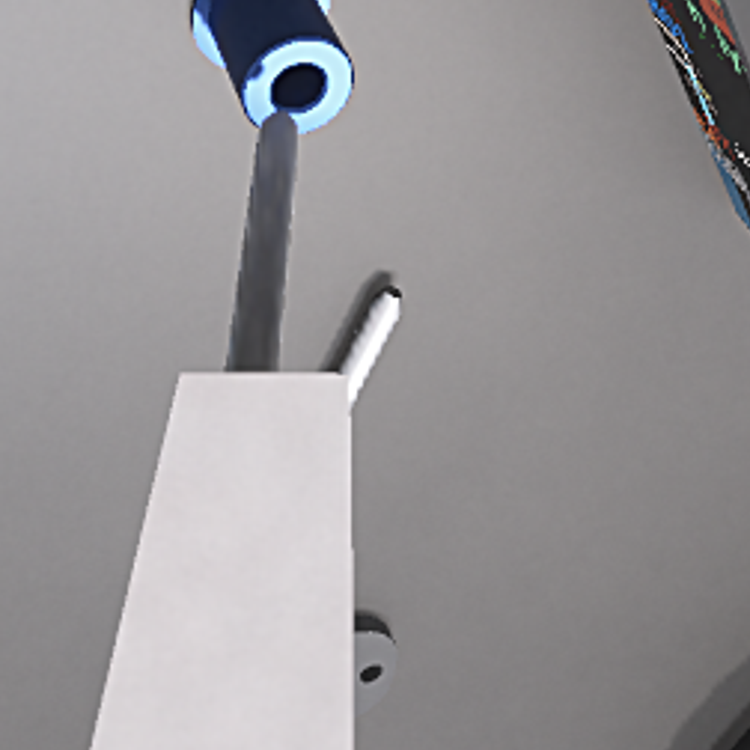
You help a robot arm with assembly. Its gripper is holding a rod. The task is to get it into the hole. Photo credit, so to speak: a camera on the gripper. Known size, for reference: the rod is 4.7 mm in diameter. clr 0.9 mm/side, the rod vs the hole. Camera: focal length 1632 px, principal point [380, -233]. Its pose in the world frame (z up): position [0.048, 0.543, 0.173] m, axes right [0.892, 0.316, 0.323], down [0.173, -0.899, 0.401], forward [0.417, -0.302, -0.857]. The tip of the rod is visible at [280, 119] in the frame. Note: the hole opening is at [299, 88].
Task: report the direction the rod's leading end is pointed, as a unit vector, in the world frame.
[0.35, -0.02, -0.94]
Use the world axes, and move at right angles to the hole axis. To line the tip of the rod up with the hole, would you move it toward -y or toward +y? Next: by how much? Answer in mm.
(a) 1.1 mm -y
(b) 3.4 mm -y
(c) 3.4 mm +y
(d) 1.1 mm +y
d
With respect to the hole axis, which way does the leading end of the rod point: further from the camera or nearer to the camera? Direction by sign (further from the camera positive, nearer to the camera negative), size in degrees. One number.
14
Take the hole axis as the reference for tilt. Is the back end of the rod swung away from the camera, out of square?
No
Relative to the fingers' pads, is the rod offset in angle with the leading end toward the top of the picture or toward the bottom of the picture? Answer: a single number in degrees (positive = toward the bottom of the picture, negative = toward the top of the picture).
0
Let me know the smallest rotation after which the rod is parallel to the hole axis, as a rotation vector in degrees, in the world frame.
[1, 20, 0]
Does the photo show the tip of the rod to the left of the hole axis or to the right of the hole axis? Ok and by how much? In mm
Left, 3.5 mm
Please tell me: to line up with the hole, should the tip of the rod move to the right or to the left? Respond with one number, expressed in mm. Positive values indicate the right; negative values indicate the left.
3.5
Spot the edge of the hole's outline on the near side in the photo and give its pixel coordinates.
[289, 68]
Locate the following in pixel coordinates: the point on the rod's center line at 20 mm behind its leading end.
[269, 216]
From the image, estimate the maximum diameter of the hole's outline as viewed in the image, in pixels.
55 px
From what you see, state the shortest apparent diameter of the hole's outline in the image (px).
43 px
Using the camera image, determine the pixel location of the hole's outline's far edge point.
[308, 107]
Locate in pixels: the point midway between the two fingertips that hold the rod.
[268, 454]
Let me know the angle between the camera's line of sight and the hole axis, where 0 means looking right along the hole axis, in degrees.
39°
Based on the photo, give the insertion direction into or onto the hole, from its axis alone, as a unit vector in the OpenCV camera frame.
[-0.32, -0.40, 0.86]
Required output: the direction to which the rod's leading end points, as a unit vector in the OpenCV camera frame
[0.00, -0.30, 0.95]
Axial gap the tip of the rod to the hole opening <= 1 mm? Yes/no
No
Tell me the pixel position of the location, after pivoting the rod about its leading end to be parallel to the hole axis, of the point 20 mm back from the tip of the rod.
[332, 231]
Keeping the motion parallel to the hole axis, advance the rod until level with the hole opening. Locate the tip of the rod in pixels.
[268, 93]
